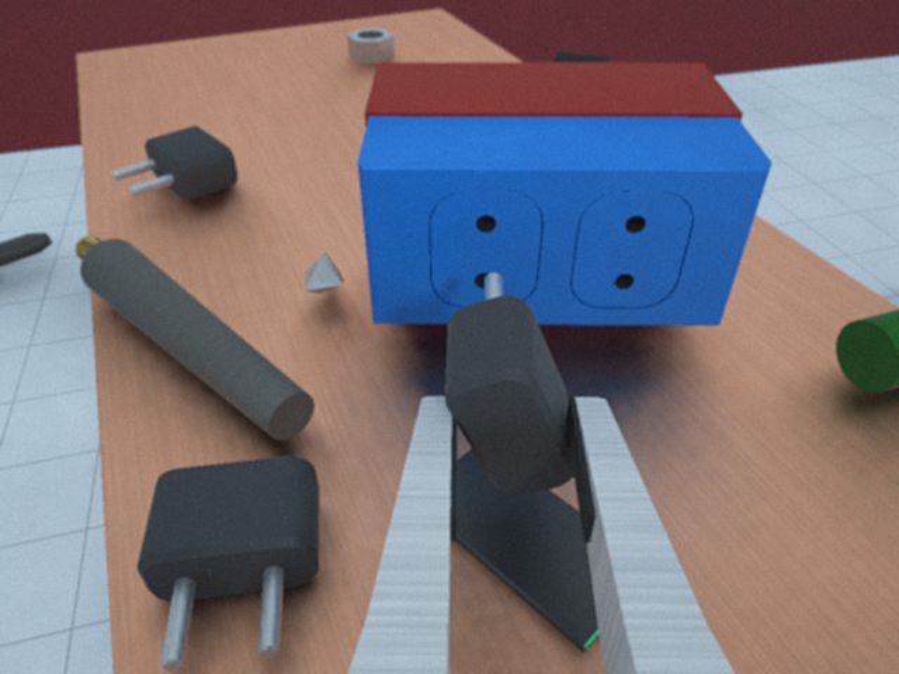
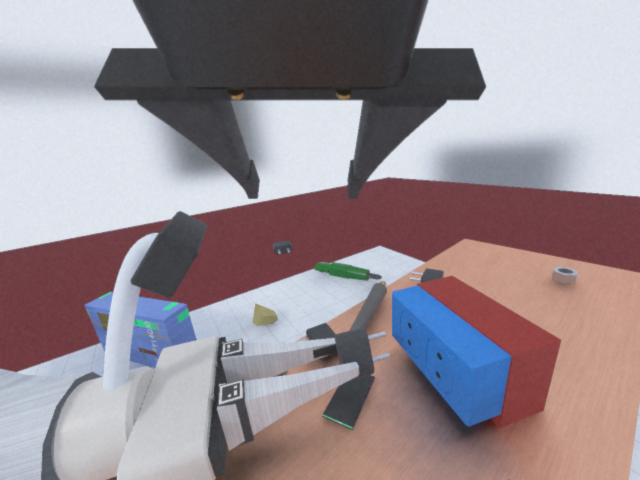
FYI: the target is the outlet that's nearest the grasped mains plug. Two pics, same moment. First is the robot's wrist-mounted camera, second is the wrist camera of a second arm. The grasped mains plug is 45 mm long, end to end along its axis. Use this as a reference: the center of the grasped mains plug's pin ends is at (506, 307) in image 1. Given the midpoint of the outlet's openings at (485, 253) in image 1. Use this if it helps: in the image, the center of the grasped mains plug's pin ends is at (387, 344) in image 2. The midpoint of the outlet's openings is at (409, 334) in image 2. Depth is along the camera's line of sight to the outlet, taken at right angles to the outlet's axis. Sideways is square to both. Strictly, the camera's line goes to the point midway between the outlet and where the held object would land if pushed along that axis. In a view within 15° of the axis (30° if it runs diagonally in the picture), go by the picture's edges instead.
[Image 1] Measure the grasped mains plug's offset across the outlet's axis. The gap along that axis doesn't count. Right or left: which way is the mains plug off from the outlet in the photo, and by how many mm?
Right, 4.8 mm

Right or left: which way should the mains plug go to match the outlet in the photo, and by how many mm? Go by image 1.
Left, 4.8 mm

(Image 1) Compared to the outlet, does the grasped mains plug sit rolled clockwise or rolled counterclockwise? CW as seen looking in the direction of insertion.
Counterclockwise

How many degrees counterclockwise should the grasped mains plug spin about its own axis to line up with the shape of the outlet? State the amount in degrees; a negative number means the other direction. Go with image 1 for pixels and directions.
-23

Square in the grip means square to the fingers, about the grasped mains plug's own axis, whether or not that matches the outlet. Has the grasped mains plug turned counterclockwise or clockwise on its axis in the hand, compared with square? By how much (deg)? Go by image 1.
Counterclockwise, 23°
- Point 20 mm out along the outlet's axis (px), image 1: (487, 295)
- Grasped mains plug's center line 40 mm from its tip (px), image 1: (513, 425)
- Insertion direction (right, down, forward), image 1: [0.01, -0.64, 0.77]
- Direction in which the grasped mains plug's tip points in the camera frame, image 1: [0.03, -0.65, 0.76]
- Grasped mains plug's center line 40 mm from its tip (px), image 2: (345, 356)
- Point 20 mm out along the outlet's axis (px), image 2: (390, 339)
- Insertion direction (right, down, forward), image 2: [0.96, -0.17, 0.23]
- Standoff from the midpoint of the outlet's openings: 25.4 mm
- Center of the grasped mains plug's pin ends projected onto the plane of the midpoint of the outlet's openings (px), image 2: (412, 337)
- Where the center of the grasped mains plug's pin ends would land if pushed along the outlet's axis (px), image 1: (502, 252)

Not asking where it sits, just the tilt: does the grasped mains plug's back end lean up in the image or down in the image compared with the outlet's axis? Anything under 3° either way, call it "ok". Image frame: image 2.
ok
